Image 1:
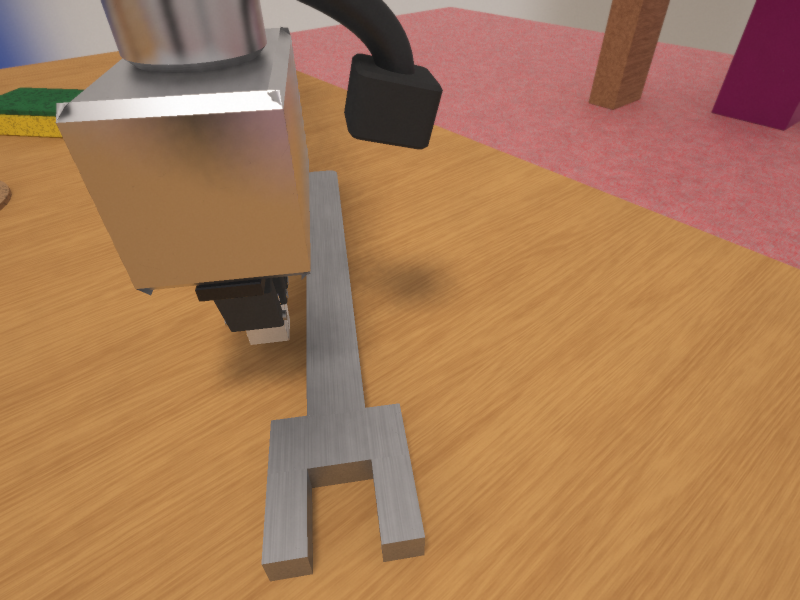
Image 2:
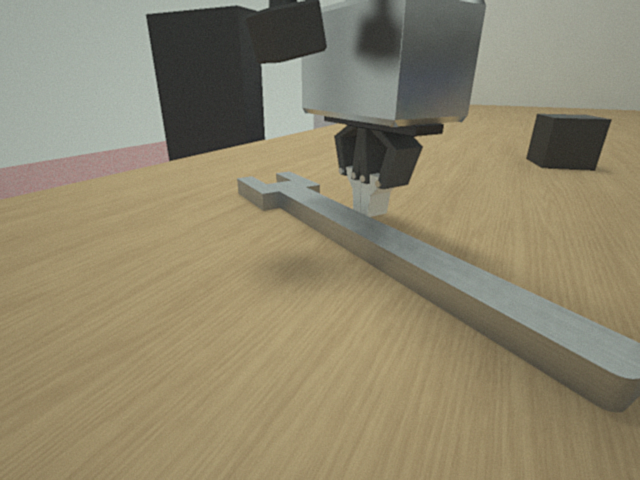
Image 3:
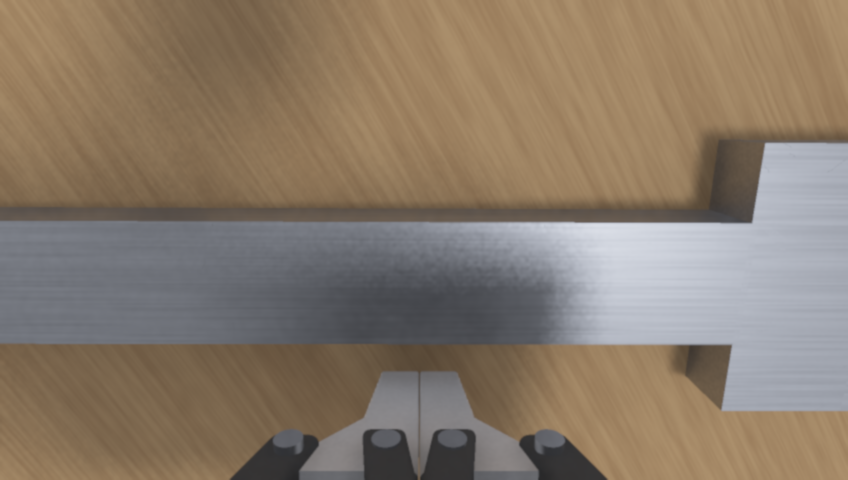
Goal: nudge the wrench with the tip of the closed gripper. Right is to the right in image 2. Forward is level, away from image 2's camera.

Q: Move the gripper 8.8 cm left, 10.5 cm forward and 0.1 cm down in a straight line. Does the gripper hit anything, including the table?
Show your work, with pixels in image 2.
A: Path of the gripper's tip: (369, 212) to (267, 176)
Height above the table: 0.7 cm to 0.6 cm
After 5.2 cm, a finger hits the wrench at (308, 186).
Answer: Yes.
